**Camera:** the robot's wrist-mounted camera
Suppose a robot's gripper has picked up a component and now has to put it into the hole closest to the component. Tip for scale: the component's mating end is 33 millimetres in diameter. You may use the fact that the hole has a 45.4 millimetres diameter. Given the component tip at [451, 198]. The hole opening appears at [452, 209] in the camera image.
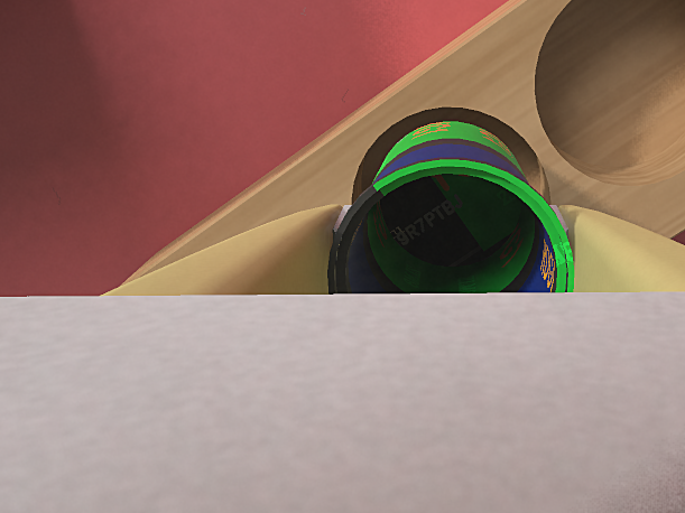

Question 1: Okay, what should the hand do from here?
It's lined up and straight, so push it straight in.
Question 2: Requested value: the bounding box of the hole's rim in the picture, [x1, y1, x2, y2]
[351, 107, 550, 301]
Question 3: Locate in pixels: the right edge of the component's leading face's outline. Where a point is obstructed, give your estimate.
[526, 196]
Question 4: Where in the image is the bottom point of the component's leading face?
[453, 269]
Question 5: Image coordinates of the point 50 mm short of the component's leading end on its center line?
[452, 269]
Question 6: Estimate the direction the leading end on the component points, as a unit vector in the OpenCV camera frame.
[-0.07, -0.39, 0.92]
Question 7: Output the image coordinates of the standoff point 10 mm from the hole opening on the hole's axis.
[452, 220]
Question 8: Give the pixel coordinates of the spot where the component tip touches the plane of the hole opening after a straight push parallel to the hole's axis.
[451, 191]
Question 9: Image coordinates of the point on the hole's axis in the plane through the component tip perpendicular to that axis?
[452, 216]
